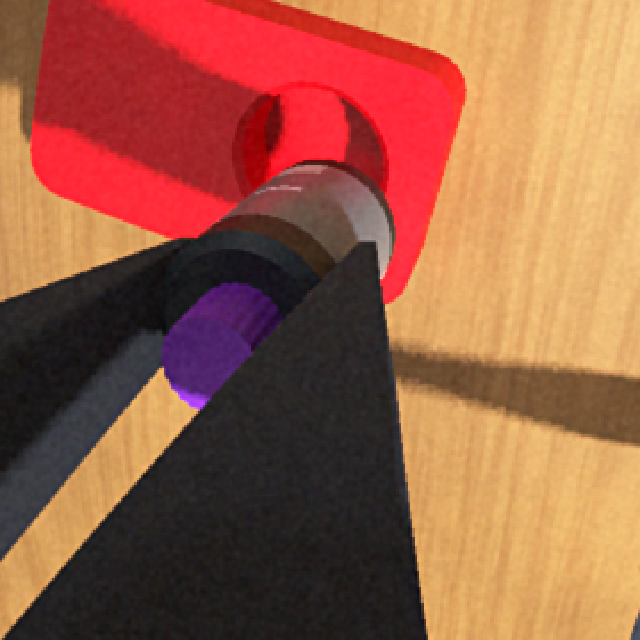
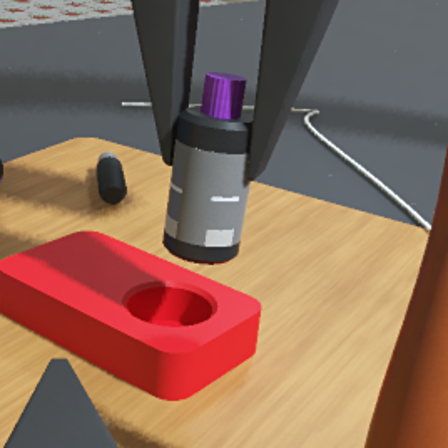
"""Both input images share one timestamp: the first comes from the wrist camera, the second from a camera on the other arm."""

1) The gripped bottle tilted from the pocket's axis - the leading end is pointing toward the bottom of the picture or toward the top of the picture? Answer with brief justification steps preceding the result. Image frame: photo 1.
Leading end at [327, 227]
50 mm back along its center line: [235, 335]
If it were straight, that would be at [229, 365]
The difference has a component of 30.3 px toward the top of the picture
At about 6.76 px/mm, that's 30.3 / 6.76 = 4.5 mm
Its back end leans asin(4.5 / 50) = 5° that way, so its leading end points toward the bottom of the picture
Answer: down
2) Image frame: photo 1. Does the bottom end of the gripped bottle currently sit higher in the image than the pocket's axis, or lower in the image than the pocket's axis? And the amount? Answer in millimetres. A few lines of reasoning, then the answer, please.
Leading end at [327, 227], pocket at [308, 164]
Gap along the axis ≈ 24.5 mm
Pushed straight in, it lands at [360, 183]
Its miss has a component of 19.3 px toward the bottom of the picture
Scale that way ≈ 4.64 px/mm
Offset = 19.3 / 4.64 = 4.2 mm
Answer: lower, 4.2 mm
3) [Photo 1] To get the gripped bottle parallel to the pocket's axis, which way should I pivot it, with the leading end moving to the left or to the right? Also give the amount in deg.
right, 2°
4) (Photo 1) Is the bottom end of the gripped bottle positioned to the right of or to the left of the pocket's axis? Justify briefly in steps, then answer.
Leading end at [327, 227], pocket at [308, 164]
Gap along the axis ≈ 24.5 mm
Pushed straight in, it lands at [360, 183]
Its miss has a component of 49.6 px to the right
Scale that way ≈ 4.58 px/mm
Offset = 49.6 / 4.58 = 10.8 mm
Answer: right
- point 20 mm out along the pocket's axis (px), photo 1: [277, 196]
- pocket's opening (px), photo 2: [170, 302]
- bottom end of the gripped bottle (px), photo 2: [199, 252]
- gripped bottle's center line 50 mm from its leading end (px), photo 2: [221, 107]
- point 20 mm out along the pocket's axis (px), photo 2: [173, 252]
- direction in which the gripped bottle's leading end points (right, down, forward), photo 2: [-0.13, 0.92, 0.37]
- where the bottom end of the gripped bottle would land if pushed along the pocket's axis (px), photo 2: [194, 314]
